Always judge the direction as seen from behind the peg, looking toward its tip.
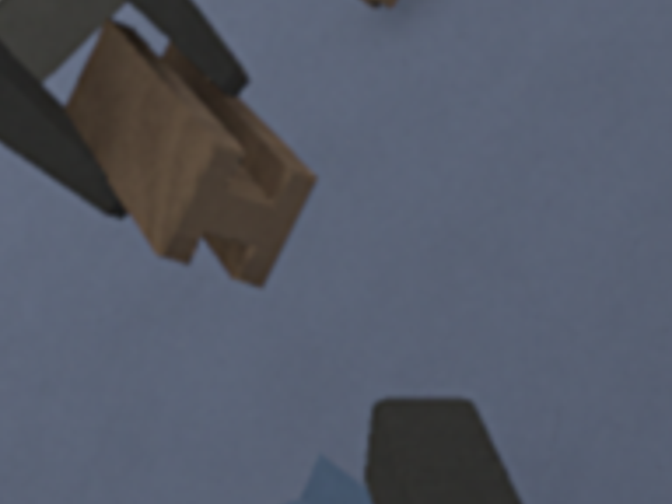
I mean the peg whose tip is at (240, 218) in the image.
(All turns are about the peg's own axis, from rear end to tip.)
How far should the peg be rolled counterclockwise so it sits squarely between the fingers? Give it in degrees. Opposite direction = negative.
18
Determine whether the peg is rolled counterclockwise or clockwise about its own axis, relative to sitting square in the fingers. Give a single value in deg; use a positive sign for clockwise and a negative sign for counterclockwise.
18
